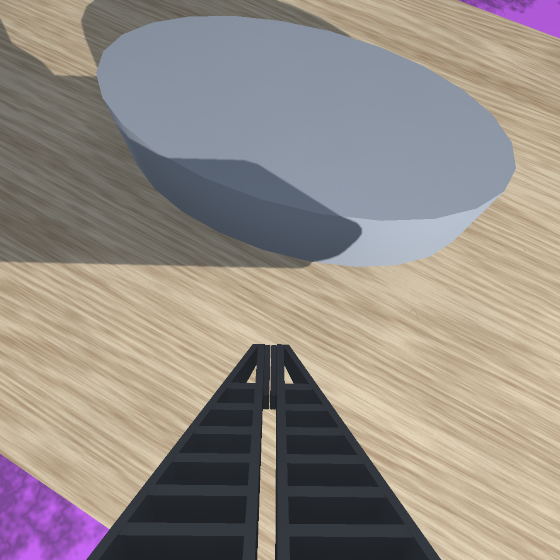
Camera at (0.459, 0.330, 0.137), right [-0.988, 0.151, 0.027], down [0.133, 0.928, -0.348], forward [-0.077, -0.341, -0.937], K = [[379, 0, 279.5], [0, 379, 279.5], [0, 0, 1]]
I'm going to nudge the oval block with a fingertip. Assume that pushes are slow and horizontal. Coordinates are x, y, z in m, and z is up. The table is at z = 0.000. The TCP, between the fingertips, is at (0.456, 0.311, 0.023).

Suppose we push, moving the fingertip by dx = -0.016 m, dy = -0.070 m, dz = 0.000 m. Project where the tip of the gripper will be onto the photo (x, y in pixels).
(287, 155)

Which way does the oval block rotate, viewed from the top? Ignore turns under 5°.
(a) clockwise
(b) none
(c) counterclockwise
b
